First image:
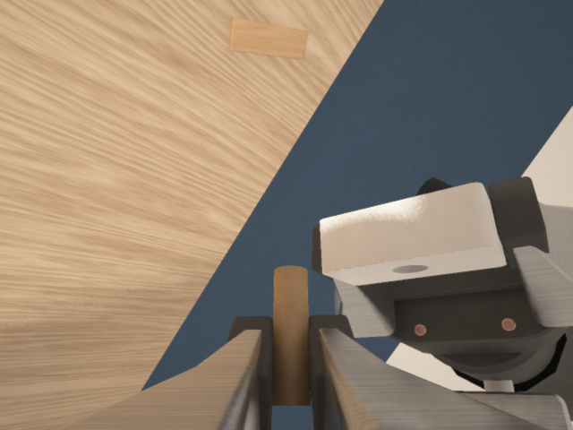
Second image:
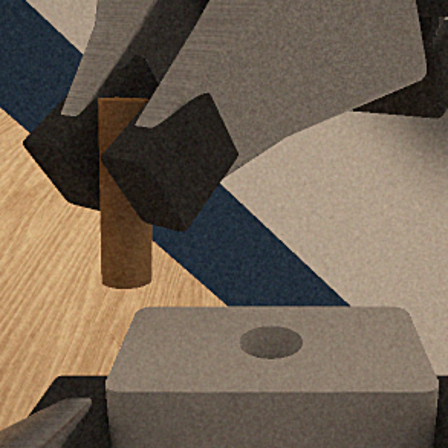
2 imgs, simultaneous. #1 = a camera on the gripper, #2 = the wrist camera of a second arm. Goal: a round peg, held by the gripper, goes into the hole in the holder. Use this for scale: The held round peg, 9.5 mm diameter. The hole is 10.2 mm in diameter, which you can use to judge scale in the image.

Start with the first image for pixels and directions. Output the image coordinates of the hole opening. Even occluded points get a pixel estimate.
(410, 269)
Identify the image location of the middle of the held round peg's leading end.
(290, 271)
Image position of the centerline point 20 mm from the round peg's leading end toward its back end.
(291, 344)
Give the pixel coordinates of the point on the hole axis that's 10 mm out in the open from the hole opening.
(414, 303)
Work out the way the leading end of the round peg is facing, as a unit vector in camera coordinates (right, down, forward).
[0.00, -0.89, 0.46]
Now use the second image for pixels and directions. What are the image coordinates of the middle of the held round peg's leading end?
(126, 280)
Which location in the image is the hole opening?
(271, 341)
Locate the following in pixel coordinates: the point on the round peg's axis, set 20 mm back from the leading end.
(125, 177)
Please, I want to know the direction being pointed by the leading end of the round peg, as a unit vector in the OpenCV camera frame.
[-0.04, 0.98, 0.21]
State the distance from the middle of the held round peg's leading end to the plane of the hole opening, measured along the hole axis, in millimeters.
1
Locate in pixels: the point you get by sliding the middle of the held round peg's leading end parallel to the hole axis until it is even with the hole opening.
(127, 283)
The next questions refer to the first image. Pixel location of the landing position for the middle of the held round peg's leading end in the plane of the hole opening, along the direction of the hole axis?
(290, 269)
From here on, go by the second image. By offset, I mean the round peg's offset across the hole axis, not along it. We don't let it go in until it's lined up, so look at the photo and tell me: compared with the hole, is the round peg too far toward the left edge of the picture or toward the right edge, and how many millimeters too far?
Toward the left edge, 24 mm
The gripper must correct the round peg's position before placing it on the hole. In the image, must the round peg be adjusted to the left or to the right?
To the right
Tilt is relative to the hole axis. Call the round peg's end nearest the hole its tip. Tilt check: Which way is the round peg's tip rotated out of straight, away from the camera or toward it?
The tip is rotated 4.7° toward the camera.
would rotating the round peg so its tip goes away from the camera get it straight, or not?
yes
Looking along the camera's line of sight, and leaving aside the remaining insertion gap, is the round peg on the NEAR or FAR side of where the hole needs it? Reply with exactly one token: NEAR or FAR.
FAR
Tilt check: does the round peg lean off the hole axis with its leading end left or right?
Left
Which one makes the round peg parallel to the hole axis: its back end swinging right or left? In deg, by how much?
2.9° left
